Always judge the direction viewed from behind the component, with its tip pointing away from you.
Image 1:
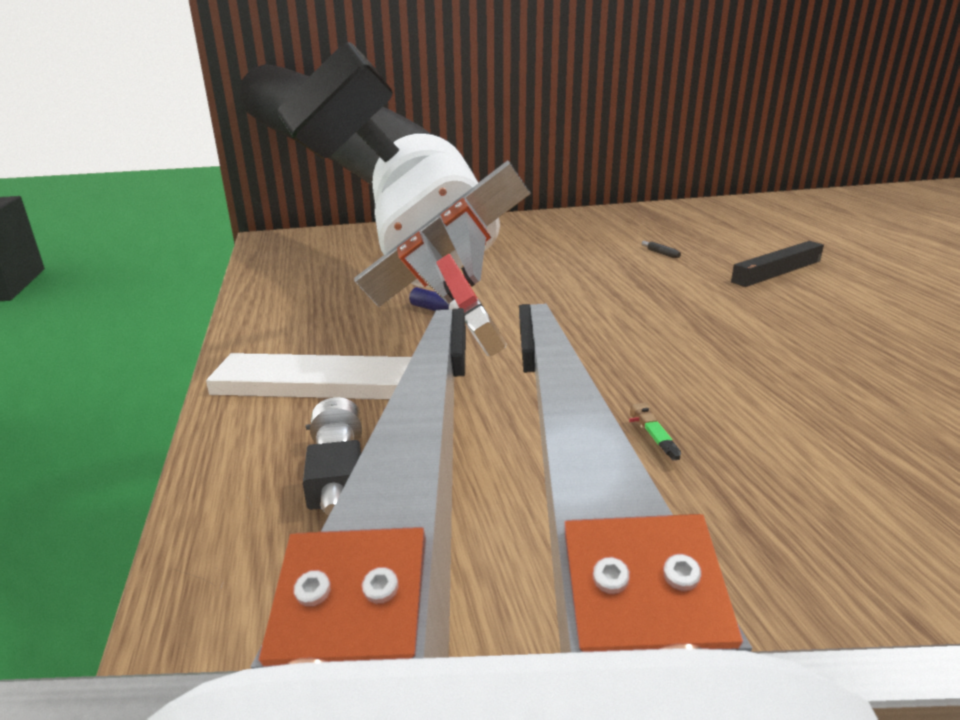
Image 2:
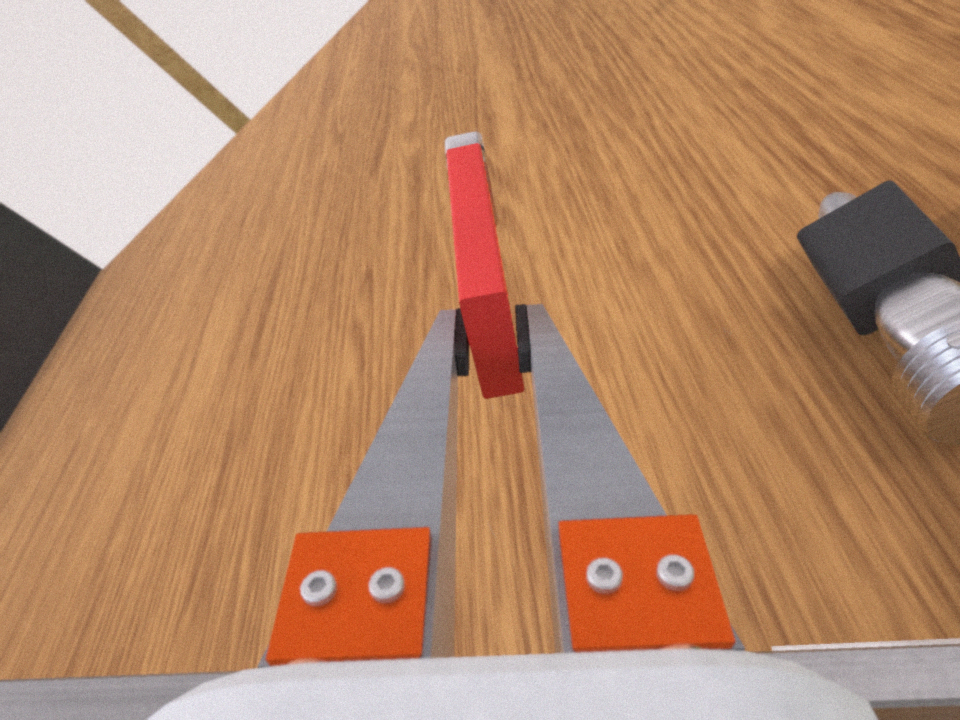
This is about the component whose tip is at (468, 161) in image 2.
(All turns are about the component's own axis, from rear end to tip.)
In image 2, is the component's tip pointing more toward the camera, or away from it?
away
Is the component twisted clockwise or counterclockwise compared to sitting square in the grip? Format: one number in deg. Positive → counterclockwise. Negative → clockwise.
6
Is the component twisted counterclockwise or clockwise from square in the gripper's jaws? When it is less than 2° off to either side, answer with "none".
counterclockwise
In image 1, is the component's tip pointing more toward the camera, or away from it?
toward
